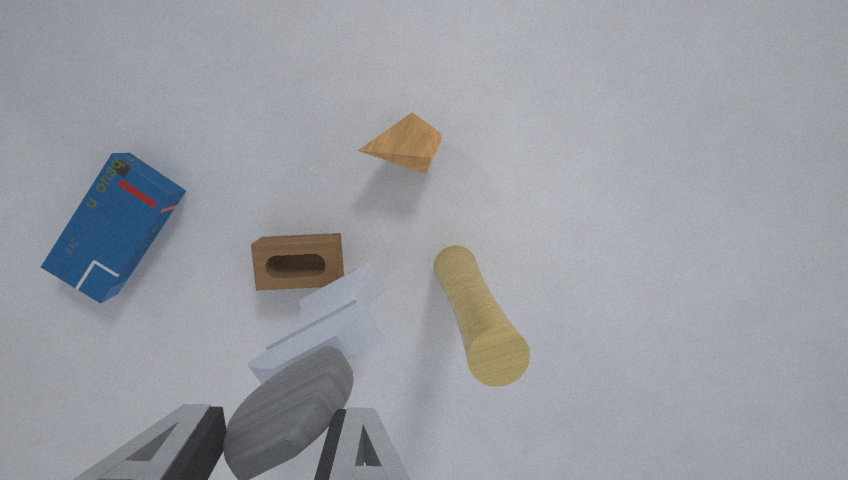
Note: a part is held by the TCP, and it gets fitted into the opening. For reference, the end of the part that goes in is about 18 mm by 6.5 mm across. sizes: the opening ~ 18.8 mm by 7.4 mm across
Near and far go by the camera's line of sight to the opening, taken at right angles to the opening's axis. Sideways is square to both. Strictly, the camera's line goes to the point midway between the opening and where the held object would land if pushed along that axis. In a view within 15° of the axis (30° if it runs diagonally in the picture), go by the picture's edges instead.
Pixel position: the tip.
x=346, y=284

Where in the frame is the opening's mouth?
x=295, y=266

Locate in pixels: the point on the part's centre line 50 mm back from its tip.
x=311, y=361

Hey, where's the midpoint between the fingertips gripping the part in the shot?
x=280, y=424

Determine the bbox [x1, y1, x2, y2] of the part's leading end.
[323, 267, 370, 301]

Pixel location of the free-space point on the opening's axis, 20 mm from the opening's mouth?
x=280, y=285

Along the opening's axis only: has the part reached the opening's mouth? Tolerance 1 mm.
yes

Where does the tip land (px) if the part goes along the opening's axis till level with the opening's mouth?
x=347, y=284

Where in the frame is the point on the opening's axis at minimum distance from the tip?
x=295, y=266

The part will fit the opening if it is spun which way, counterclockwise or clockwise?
clockwise

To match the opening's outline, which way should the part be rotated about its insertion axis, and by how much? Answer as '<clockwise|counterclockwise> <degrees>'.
clockwise 26.9

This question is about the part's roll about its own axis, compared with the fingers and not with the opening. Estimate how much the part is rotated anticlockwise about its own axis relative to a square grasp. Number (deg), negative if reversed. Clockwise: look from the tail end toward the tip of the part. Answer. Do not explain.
30.0

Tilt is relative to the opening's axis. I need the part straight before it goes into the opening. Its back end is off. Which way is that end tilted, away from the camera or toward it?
Away from the camera.

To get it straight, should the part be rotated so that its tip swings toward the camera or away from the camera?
Away from the camera

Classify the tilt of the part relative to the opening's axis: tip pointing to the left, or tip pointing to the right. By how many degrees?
right, 1.6°

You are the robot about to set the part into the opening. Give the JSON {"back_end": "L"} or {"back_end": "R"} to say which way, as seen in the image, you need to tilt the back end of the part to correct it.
{"back_end": "R"}

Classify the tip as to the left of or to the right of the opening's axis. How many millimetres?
right, 17 mm

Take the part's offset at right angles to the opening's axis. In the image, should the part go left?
Yes
